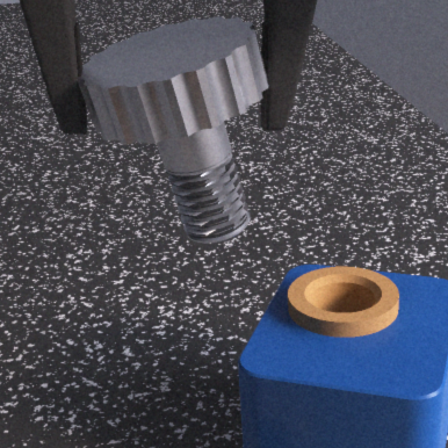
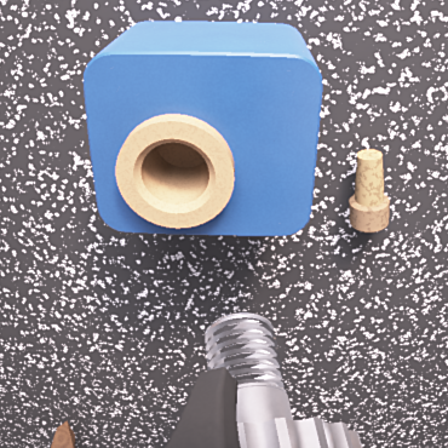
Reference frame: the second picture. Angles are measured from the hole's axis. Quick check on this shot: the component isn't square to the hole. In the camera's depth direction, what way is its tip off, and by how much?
Toward the camera, 9°

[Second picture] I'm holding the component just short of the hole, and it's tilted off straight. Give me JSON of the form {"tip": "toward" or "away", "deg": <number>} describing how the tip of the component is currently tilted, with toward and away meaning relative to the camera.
{"tip": "toward", "deg": 9}

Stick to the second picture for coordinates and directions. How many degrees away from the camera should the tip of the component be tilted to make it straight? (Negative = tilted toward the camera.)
9°

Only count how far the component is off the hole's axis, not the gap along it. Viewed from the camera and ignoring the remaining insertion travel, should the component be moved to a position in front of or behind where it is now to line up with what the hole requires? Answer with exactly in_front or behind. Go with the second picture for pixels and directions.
in_front

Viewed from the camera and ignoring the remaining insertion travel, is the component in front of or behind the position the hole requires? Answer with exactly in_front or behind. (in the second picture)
behind

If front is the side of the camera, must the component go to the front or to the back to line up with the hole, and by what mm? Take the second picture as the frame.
To the front, 30.8 mm.

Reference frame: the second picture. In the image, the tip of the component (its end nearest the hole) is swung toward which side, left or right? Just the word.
left

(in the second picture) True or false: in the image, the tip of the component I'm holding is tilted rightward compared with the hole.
False

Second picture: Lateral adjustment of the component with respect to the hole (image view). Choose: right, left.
Left

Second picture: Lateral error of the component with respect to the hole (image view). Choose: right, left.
Right
